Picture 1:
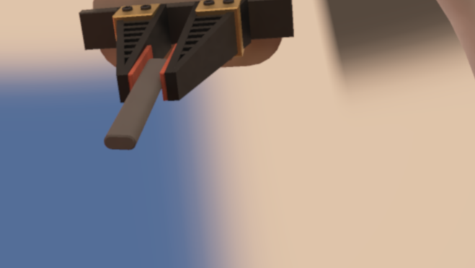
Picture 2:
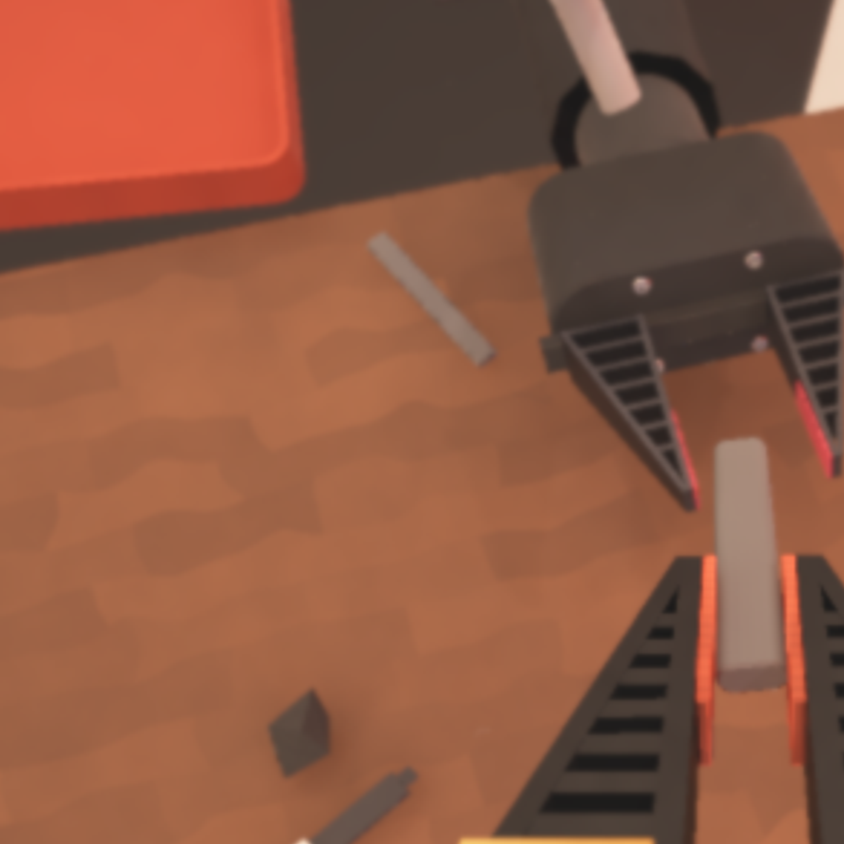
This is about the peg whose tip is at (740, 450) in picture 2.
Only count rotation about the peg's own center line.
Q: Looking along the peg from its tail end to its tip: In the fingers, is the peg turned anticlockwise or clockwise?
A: anticlockwise
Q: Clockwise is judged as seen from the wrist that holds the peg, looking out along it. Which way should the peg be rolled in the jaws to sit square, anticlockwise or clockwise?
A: clockwise
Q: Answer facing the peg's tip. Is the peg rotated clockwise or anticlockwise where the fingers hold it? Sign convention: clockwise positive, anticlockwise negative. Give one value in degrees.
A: 5
